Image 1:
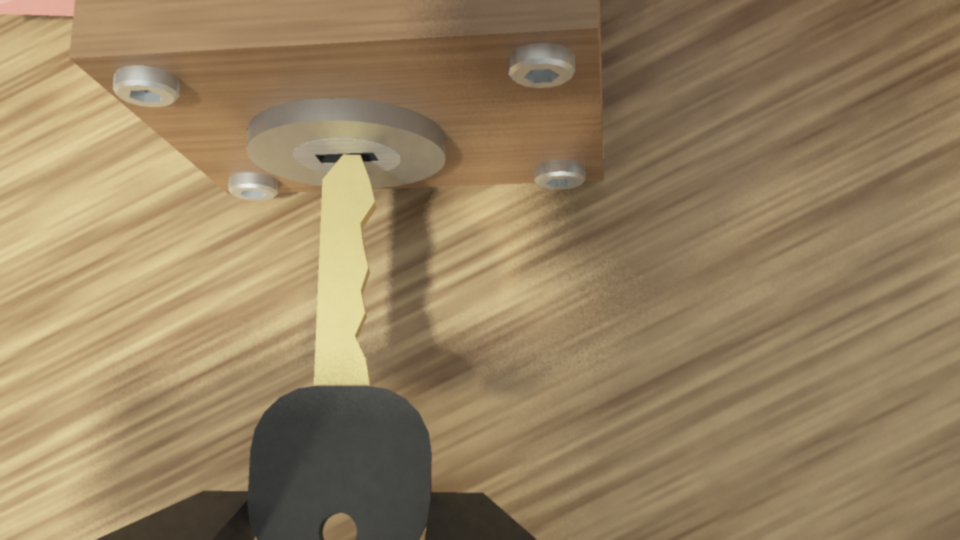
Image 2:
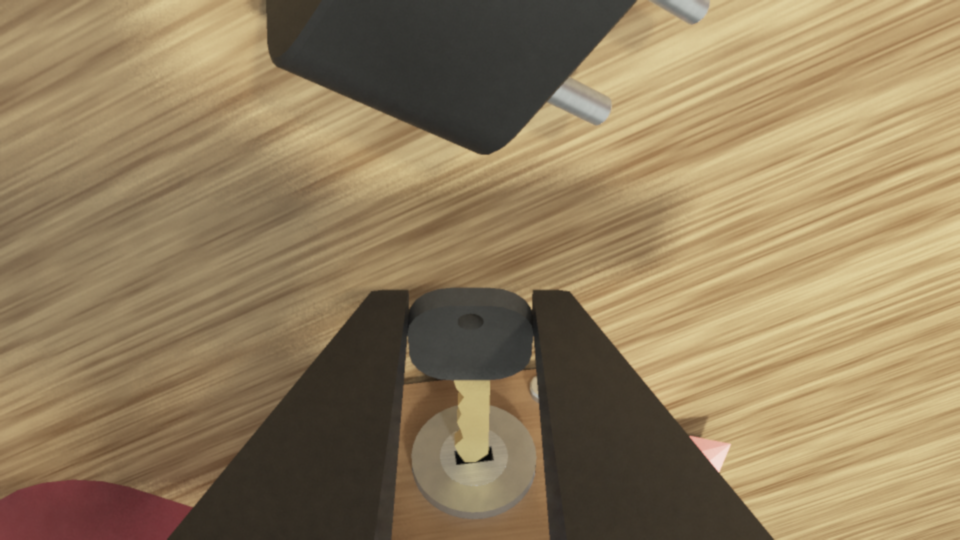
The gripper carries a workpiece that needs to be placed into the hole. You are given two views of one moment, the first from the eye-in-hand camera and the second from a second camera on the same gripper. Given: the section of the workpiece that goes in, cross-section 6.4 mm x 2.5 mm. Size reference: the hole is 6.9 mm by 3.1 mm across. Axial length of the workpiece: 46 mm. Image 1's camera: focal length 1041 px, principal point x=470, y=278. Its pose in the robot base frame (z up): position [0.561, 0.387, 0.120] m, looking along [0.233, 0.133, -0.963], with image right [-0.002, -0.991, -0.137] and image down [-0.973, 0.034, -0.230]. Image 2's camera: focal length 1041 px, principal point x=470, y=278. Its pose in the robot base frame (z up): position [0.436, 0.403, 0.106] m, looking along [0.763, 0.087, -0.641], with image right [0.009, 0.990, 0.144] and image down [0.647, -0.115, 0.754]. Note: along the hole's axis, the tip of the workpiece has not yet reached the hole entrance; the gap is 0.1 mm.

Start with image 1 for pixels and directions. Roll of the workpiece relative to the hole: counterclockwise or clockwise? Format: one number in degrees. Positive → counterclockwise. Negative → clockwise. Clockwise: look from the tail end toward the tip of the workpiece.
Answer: -8

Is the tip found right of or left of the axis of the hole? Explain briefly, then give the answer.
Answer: Tip at x=352, y=158, hole at x=347, y=157
Gap along the axis ≈ 0.1 mm
Pushed straight in, it lands at x=352, y=157
Its miss has a component of 5.7 px right
Scale that way ≈ 8.69 px/mm
Offset = 5.7 / 8.69 = 0.7 mm
So: right

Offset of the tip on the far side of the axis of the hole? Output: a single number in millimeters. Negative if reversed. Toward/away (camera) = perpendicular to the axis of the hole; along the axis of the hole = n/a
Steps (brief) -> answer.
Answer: Image 1: tip at x=352, y=158, hole at x=347, y=157
Image 2: tip at x=470, y=455, hole at x=473, y=455
Let g be the gap along the axis, d the offset away from image 1's camera, and s the offset to the right in image 1
s ≈ 0.7 mm
In image 1 it looks 0.1 mm out along the axis: 0.94 g + 0.34 d = 0.1
In image 2 it looks 0.0 mm out along the axis: 0.51 g + 0.85 d + 0.09 s = 0.0
Solving: g = 0.2 mm, d = -0.2 mm
So: -0.2
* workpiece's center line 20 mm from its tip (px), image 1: x=346, y=328
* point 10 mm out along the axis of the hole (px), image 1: x=344, y=240
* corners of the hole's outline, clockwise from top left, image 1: x=314, y=154, x=373, y=151, x=379, y=160, x=321, y=163
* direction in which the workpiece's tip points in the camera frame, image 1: [0.01, -0.97, 0.23]
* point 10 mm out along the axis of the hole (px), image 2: x=474, y=426
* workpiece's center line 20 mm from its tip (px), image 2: x=470, y=394
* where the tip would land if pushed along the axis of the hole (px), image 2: x=470, y=456
